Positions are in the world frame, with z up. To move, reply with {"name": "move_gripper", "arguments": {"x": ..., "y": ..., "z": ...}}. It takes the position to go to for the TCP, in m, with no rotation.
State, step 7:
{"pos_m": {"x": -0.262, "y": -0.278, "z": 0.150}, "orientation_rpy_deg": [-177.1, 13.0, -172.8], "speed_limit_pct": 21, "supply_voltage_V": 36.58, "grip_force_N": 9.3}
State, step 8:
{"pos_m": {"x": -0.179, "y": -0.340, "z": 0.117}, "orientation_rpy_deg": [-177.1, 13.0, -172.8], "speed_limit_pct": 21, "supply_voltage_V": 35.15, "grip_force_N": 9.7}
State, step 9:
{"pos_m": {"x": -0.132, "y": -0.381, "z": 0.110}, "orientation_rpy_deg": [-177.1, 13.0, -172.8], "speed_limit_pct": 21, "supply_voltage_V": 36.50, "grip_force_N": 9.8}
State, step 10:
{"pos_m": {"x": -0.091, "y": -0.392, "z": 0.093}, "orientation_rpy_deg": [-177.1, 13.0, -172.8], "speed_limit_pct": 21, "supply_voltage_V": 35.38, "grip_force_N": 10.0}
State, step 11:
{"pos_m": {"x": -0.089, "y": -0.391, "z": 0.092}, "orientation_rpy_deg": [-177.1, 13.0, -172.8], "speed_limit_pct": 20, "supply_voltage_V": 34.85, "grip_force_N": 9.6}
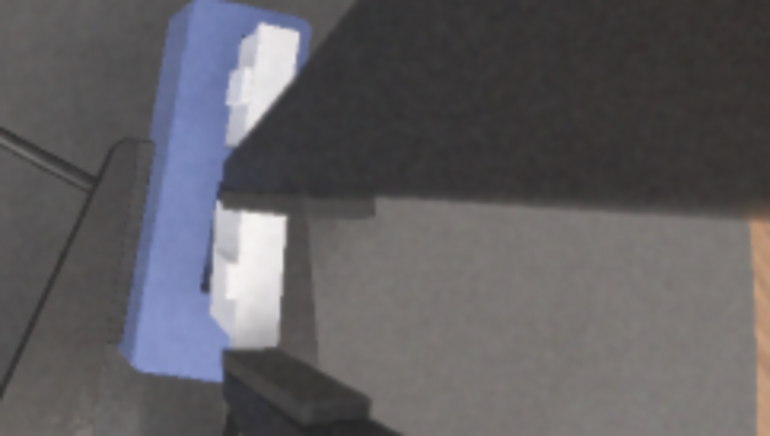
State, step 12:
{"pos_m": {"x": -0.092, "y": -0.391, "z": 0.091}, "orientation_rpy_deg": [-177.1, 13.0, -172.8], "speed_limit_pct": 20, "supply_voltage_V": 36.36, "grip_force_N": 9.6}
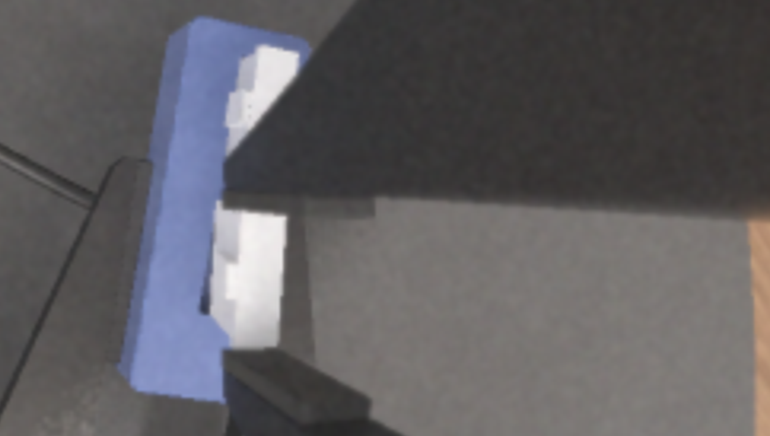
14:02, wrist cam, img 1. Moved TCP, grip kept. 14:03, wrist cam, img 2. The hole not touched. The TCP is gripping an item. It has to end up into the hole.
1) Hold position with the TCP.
{"name": "move_gripper", "arguments": {"x": -0.092, "y": -0.391, "z": 0.091}}

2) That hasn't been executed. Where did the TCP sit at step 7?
{"x": -0.262, "y": -0.278, "z": 0.150}

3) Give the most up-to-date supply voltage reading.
36.36 V
